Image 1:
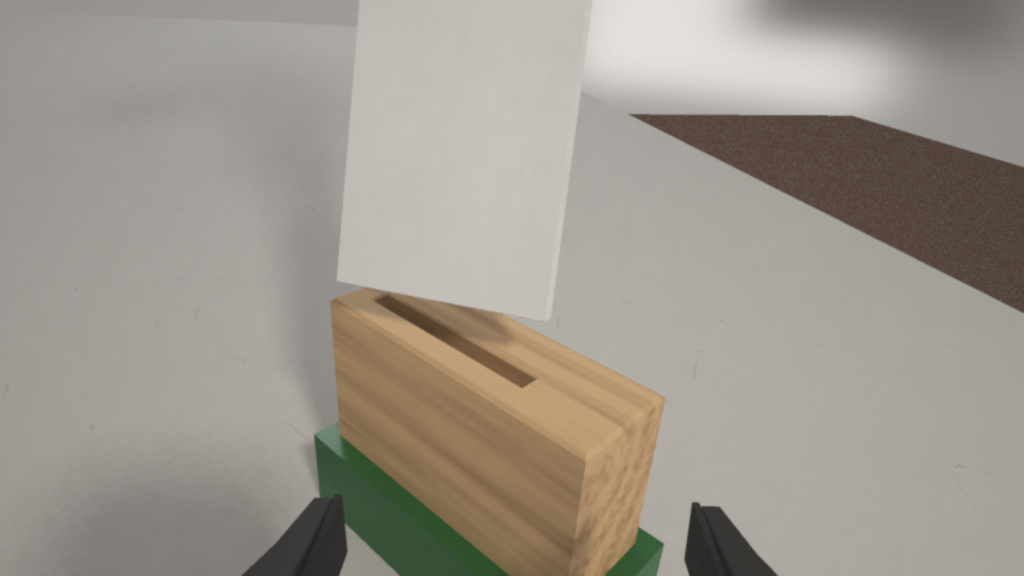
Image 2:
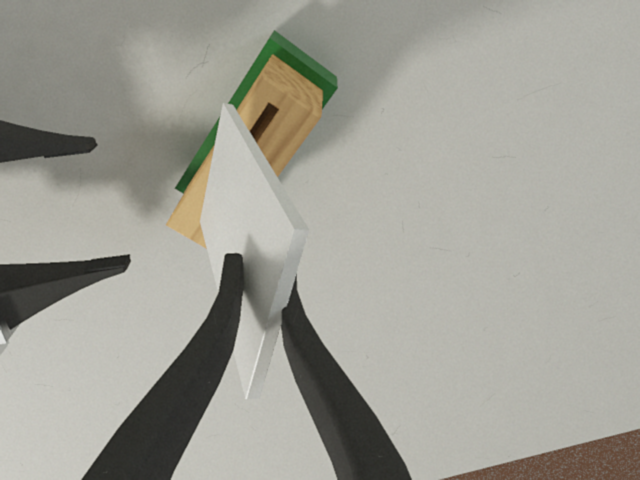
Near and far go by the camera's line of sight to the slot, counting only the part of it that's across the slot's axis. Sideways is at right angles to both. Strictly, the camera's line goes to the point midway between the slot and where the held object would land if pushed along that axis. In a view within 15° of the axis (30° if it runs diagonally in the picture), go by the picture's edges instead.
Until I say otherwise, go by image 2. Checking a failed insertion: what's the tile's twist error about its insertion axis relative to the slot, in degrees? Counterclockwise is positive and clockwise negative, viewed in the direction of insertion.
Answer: 19°
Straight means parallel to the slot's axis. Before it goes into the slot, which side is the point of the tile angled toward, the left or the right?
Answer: It's angled toward the left.
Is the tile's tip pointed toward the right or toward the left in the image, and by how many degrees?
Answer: Toward the left, 17°
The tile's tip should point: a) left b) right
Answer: b
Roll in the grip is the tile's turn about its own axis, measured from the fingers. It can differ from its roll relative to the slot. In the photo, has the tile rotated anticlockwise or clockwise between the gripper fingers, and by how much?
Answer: It has rotated 16° clockwise between the fingers.
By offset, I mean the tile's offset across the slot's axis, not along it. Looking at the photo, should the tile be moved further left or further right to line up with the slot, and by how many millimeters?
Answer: Further right, 7.1 mm
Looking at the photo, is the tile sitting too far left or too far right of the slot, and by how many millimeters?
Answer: Too far left, 7.1 mm
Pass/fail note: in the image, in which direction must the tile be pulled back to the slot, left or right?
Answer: Right
